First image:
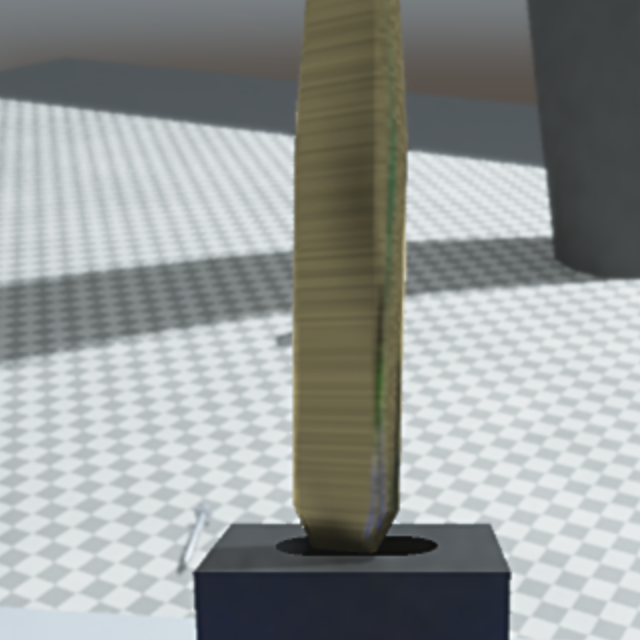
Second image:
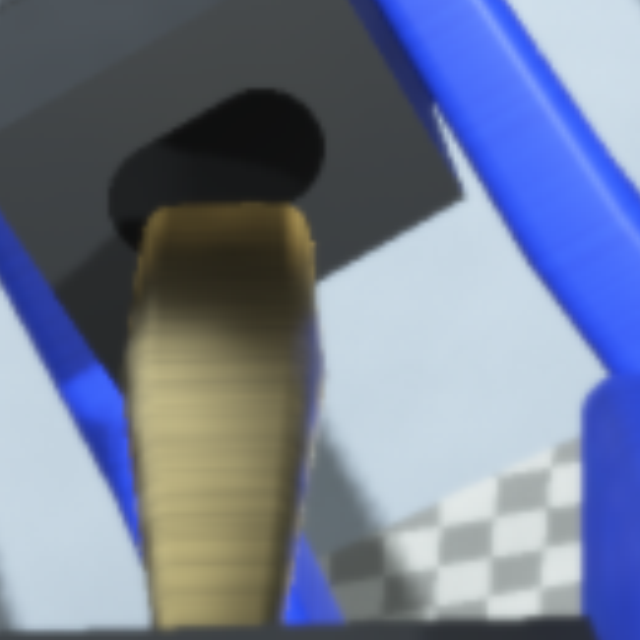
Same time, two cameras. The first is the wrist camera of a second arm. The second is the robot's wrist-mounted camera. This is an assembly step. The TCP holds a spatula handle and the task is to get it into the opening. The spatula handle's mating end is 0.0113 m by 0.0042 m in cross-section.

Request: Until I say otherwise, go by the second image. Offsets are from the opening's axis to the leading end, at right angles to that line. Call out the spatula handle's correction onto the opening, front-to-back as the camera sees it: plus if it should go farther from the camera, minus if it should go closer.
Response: -3 mm
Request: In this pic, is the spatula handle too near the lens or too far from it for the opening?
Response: Too far
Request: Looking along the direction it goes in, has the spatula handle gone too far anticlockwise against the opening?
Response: No
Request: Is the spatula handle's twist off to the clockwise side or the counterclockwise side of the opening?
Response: clockwise
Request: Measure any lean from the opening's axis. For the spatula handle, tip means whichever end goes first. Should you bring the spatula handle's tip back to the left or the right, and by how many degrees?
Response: The left, 2°
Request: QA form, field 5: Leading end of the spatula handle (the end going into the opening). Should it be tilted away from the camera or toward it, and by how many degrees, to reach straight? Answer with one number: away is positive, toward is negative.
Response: -6°
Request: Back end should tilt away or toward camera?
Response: away
